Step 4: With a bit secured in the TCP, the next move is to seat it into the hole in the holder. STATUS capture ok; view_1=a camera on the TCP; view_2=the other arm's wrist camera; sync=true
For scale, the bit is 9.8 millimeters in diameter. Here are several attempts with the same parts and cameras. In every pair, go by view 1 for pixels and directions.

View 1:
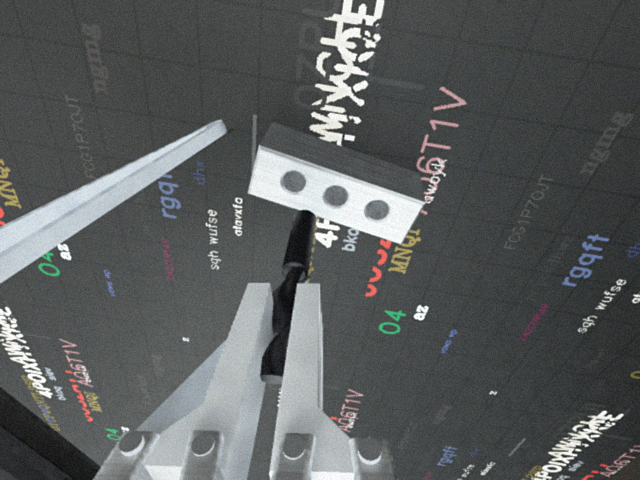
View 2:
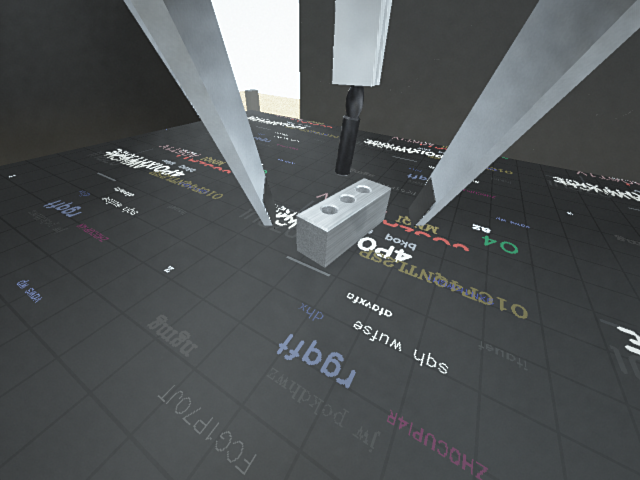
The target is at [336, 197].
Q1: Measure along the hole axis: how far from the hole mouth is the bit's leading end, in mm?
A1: 23.0 mm

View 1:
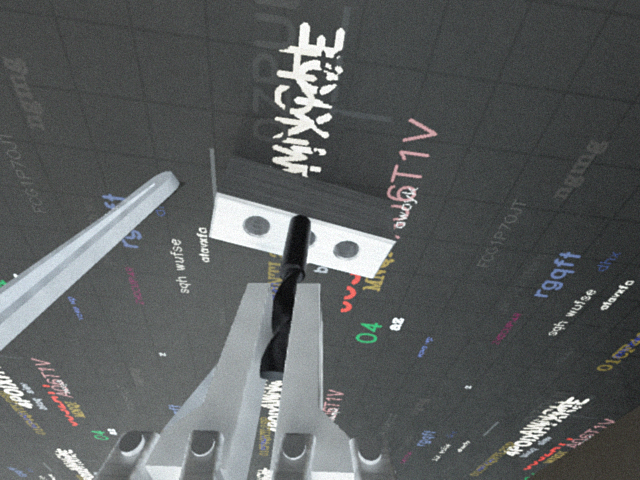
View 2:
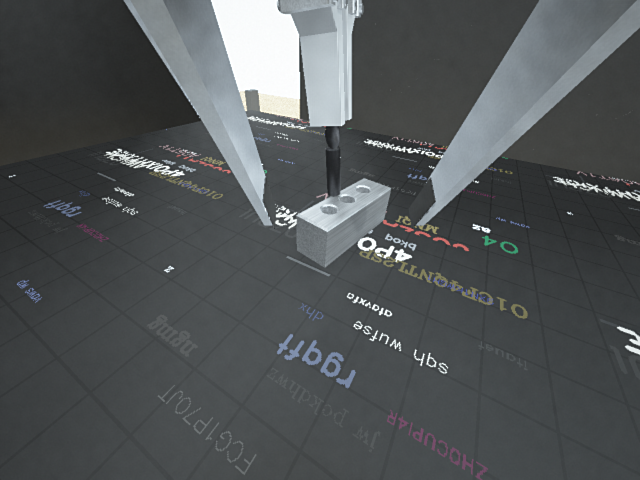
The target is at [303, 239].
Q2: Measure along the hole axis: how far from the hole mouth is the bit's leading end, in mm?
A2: 1.1 mm

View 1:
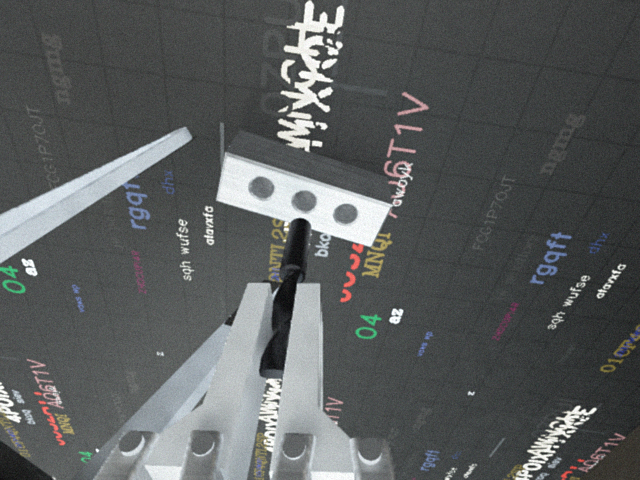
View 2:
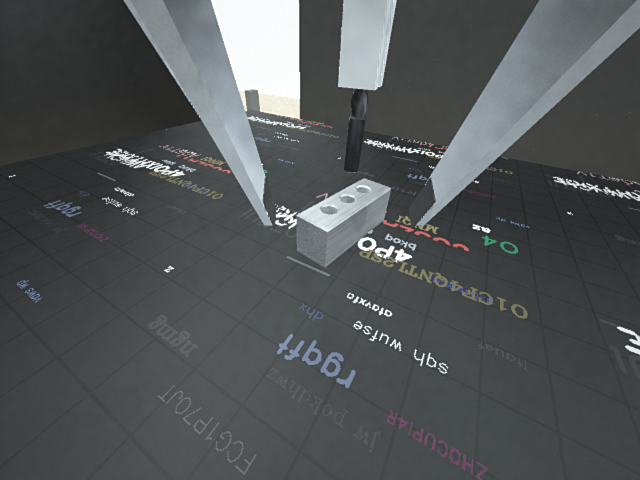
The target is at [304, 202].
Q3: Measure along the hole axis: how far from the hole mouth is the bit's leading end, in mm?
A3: 21.1 mm
